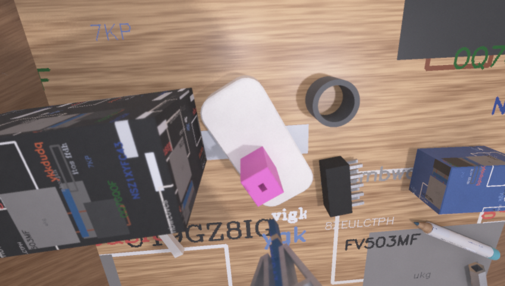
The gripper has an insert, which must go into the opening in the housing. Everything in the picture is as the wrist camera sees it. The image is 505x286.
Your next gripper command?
Tilt the insert's back end 2 degrees nearer to the camera, pivoting on its tip. Shift the insert 2 mm to the left and 2 mm nearer to the camera. Then slide it straight in.

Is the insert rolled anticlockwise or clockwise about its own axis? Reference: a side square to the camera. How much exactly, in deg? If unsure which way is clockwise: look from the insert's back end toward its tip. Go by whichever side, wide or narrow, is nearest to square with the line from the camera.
Hard to tell from this view: probably between 2 degrees clockwise and 32 degrees anticlockwise. I'd look again from closer, or from another side.

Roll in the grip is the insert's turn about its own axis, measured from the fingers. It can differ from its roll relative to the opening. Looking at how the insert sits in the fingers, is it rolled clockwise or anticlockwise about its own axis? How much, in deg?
Hard to tell from this view: probably between 6 degrees clockwise and 28 degrees anticlockwise. I'd look again from closer, or from another side.

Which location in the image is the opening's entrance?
x=262, y=187

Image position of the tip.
x=273, y=222

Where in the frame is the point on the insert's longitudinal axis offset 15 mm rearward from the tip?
x=277, y=247

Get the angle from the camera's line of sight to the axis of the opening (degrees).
30 degrees

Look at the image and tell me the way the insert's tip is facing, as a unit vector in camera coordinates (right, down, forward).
[-0.07, -0.39, 0.92]

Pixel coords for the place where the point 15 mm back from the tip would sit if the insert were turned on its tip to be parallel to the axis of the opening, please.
x=277, y=246

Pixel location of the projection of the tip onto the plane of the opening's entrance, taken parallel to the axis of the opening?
x=266, y=189
